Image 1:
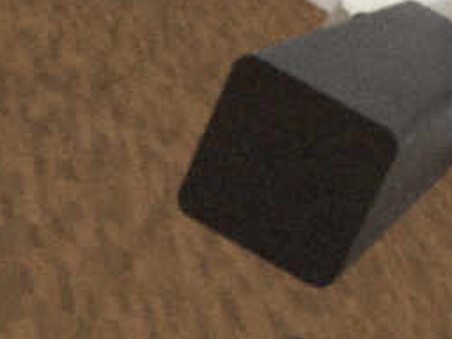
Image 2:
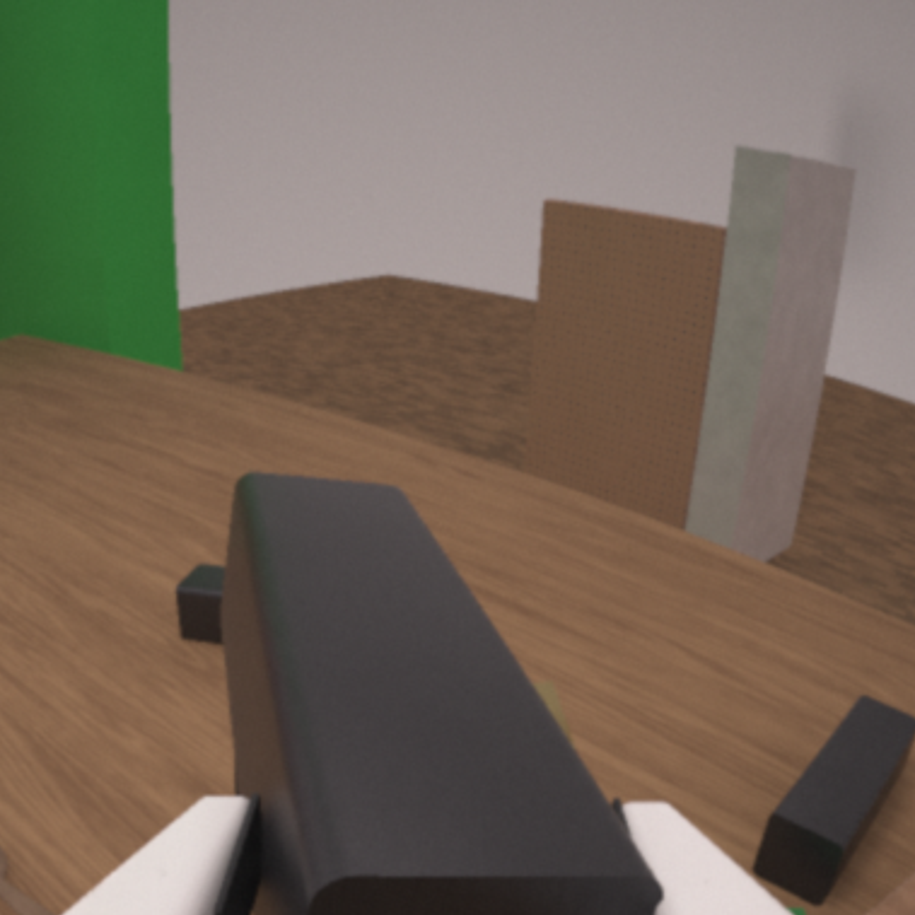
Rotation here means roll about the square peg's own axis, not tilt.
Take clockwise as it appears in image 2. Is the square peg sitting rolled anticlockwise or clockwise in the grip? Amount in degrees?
clockwise, 10 degrees
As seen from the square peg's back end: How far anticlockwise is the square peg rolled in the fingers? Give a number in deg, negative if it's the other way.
-10
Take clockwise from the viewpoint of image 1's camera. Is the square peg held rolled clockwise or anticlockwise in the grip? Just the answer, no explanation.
anticlockwise
